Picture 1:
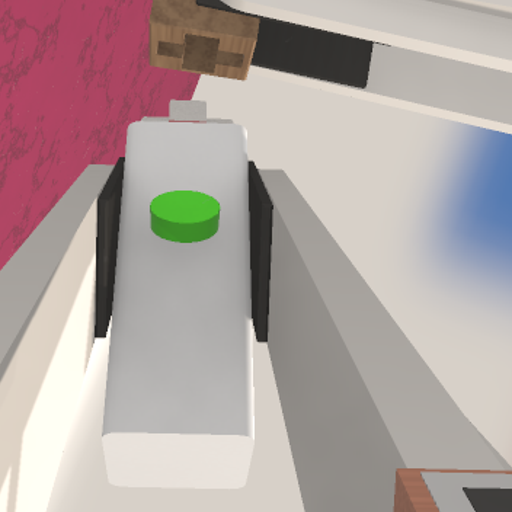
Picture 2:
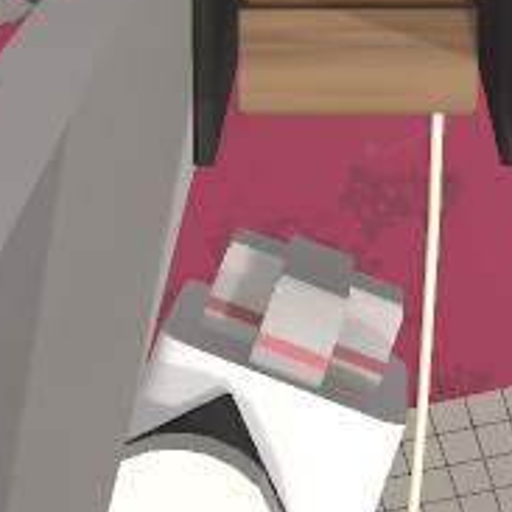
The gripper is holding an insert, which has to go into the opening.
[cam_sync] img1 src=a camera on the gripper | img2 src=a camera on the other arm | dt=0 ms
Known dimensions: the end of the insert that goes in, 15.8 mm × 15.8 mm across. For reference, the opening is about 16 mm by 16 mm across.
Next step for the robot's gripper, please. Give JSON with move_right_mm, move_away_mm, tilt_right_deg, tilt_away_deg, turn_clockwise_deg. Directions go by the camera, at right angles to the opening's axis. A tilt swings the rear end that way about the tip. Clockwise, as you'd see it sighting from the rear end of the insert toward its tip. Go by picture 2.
{"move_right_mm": 3.2, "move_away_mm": 0.0, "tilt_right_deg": 20, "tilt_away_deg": 6, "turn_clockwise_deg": 3}
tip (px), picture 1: x=187, y=128
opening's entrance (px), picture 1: x=199, y=54
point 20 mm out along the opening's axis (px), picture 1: x=182, y=157
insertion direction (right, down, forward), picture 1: [0.15, -0.94, 0.32]
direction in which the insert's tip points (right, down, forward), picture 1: [0.01, -0.78, 0.63]
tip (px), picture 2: x=319, y=265
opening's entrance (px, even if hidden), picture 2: x=357, y=84
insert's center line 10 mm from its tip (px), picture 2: x=279, y=377
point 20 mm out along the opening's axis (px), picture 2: x=357, y=315
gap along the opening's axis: 15.7 mm
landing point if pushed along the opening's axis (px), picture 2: x=319, y=84
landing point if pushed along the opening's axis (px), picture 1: x=200, y=47
